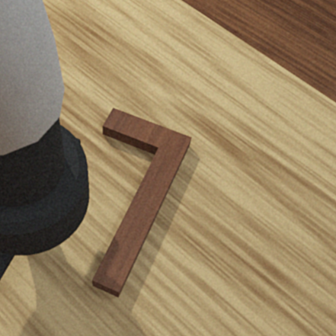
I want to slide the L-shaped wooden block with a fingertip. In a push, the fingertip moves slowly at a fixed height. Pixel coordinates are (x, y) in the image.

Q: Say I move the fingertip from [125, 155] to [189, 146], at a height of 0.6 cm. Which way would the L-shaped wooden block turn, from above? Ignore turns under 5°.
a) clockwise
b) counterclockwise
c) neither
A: a

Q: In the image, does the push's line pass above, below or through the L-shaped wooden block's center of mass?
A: Above it

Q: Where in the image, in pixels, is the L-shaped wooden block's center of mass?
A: [142, 186]
